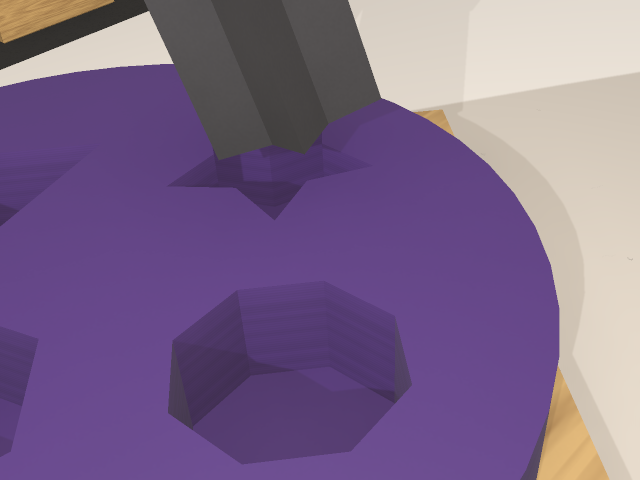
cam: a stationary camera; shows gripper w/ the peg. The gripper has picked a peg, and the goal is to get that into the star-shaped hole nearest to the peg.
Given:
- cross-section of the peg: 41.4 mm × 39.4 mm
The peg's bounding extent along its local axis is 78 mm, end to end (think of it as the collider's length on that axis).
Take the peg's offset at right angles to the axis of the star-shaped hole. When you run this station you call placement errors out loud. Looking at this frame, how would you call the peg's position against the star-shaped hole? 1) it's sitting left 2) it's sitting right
2
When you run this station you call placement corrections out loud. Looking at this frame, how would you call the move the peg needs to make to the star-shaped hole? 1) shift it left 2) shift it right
1
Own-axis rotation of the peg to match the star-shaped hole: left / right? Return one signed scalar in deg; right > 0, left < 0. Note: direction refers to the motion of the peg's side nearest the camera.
-2
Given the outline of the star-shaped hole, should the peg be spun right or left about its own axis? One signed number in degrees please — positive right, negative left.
-2
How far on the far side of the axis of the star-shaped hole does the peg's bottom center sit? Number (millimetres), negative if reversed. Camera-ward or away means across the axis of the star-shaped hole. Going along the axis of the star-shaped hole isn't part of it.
0.1
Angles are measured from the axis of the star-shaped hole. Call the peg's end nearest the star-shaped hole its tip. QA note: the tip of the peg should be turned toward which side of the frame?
Left
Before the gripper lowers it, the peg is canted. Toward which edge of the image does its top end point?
Left
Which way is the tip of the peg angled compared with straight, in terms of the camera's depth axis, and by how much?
Toward the camera, 8°
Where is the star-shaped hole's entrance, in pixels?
(268, 158)
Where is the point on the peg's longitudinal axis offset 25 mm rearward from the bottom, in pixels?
(259, 24)
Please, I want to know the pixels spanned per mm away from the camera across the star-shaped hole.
2.1
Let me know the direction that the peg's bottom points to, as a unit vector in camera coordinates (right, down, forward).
[0.33, 0.81, 0.49]
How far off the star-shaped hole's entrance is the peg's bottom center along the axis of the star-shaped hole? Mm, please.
10.1 mm
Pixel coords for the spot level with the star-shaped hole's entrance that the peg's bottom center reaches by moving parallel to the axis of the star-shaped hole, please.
(300, 154)
